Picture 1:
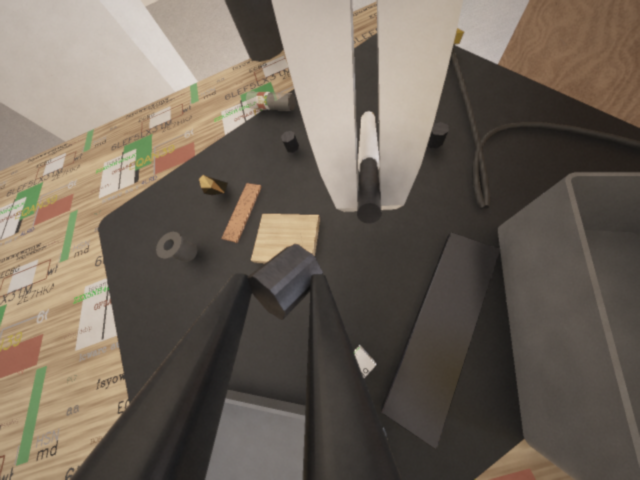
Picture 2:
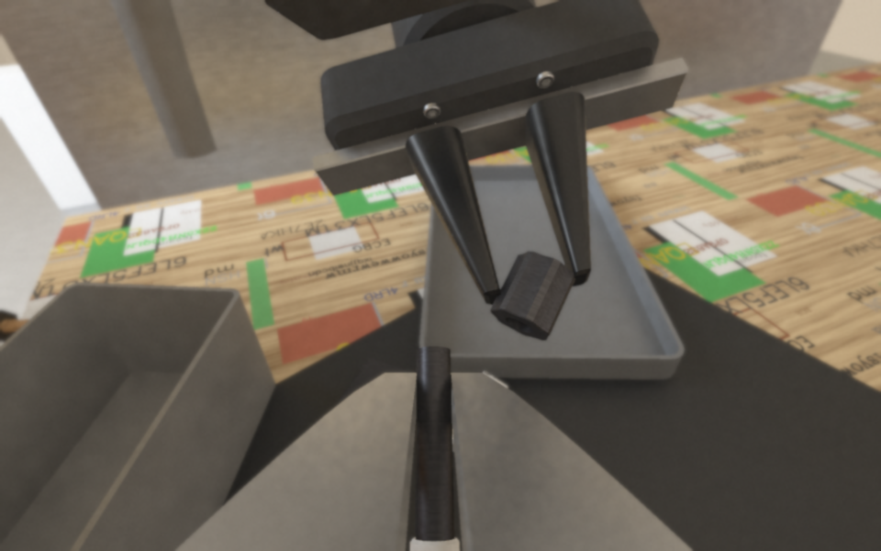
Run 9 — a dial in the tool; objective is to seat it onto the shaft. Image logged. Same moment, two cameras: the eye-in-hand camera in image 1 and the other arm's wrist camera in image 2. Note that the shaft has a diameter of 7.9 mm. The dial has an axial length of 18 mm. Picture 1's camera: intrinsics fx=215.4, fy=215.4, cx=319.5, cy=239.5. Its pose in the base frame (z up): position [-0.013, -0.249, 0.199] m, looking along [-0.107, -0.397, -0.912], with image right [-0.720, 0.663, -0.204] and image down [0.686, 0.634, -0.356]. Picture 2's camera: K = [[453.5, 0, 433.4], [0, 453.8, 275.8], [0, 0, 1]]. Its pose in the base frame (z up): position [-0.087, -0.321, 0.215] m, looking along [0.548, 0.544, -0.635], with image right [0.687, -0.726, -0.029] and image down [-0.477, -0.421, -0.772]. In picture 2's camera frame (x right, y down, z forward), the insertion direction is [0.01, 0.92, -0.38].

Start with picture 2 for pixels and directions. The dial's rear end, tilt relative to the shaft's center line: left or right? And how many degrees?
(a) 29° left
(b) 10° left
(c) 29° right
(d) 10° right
c
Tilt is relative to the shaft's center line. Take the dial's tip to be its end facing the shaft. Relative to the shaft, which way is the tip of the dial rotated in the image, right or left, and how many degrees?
Left, 29 degrees
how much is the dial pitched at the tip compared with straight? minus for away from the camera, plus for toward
-2°
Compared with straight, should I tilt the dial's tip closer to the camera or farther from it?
Closer to the camera.
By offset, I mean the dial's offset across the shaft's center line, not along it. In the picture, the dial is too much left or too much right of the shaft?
Too much right
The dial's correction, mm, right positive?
-21 mm
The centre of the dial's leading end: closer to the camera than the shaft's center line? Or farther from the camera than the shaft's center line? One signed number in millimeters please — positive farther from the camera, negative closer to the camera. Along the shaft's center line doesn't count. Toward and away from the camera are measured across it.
15
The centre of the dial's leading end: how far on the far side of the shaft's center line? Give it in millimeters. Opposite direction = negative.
15
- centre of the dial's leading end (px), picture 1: (304, 263)
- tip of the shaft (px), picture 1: (369, 213)
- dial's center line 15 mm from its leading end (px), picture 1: (272, 291)
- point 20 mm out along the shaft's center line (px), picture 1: (369, 258)
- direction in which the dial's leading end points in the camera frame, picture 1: [0.62, -0.52, 0.59]
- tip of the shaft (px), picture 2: (433, 350)
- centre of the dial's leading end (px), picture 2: (519, 325)
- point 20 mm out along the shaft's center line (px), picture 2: (433, 270)
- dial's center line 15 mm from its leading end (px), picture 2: (542, 277)
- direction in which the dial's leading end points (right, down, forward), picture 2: [-0.47, 0.85, -0.26]
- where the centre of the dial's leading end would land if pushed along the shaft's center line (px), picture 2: (522, 361)
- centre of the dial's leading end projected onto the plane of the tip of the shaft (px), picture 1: (309, 245)
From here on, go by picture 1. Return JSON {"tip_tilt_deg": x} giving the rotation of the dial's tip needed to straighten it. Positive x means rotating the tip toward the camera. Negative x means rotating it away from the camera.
{"tip_tilt_deg": -2}
